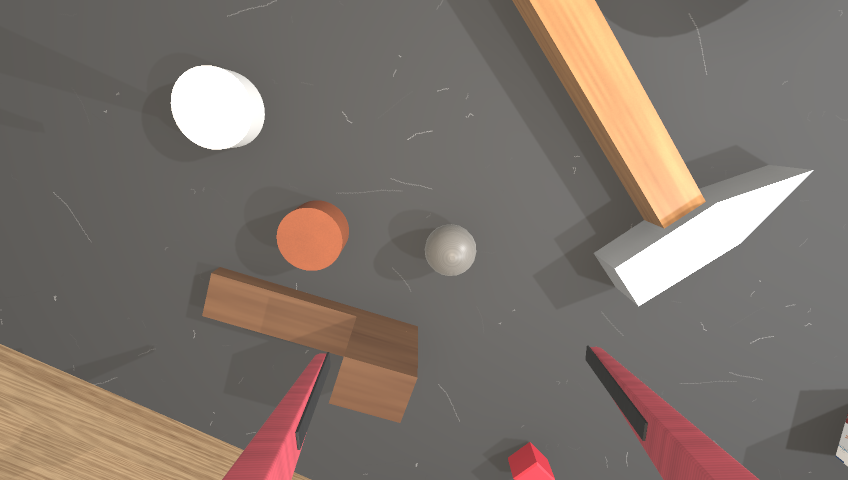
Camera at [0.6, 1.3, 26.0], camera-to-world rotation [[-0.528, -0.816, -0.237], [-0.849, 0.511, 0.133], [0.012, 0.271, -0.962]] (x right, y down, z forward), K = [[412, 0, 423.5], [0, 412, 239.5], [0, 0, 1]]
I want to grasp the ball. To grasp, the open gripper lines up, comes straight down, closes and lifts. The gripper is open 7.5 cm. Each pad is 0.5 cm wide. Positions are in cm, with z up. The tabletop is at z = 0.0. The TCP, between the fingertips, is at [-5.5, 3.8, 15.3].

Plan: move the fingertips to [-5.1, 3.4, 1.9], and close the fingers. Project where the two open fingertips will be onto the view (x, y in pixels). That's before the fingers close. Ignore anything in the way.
[377, 229] and [502, 226]

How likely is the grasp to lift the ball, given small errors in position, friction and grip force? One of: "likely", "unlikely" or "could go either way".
unlikely

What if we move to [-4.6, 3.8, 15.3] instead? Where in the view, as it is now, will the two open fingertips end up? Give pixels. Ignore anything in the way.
[311, 333] and [572, 327]

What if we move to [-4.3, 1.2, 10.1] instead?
[393, 234] and [580, 229]

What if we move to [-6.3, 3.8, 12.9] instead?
[356, 338] and [569, 333]

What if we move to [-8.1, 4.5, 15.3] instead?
[360, 431] and [601, 425]
